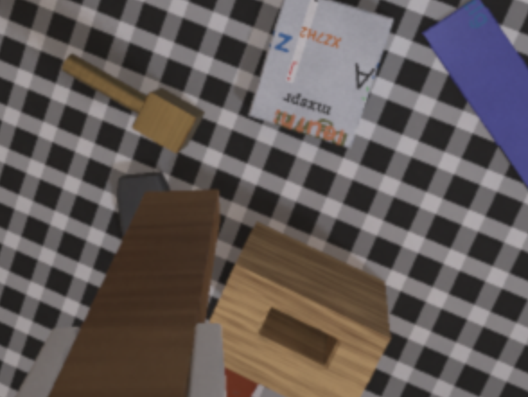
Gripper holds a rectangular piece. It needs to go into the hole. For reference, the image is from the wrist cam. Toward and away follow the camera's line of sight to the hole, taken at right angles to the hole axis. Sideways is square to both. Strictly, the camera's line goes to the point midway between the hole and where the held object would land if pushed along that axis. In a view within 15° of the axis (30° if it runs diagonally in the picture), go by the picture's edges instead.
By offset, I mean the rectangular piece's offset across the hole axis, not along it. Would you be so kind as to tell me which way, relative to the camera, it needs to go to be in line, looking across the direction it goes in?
Away from the camera
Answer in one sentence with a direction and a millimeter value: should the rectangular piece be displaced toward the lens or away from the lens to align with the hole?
It should be displaced 25 mm away from the lens.
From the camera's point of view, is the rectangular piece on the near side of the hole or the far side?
The near side.
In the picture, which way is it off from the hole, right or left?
left
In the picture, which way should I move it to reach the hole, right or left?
right
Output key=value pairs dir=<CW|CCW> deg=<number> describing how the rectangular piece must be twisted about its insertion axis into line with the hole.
dir=CW deg=25
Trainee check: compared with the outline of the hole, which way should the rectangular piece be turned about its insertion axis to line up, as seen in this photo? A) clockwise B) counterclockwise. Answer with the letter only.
A
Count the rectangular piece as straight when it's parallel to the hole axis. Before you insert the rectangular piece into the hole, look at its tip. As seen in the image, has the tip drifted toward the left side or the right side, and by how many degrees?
The left side, 9 degrees
